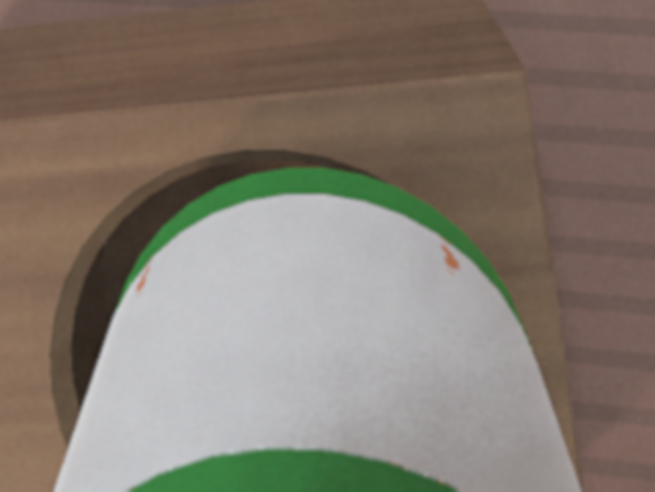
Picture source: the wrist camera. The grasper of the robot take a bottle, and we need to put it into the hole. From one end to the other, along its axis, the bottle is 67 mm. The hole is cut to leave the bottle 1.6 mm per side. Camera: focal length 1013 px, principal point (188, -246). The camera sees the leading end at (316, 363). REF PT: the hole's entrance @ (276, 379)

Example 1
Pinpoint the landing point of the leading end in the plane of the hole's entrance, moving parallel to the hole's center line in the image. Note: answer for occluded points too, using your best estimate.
(316, 350)
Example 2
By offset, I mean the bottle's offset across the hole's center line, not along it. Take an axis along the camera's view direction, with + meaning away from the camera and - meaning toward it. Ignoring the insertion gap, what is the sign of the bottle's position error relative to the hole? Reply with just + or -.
-
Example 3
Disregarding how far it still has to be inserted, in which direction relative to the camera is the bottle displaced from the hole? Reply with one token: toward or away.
toward
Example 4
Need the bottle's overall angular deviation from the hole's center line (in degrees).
0
